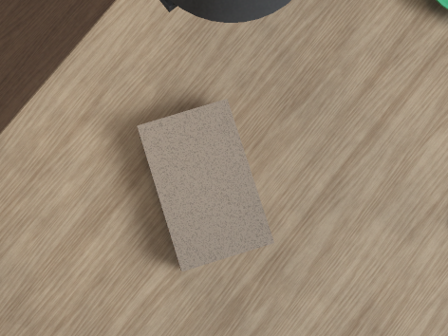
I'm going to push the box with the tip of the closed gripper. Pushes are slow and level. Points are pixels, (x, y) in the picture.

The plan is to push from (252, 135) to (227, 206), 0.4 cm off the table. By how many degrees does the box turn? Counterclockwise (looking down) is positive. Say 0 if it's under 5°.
-16
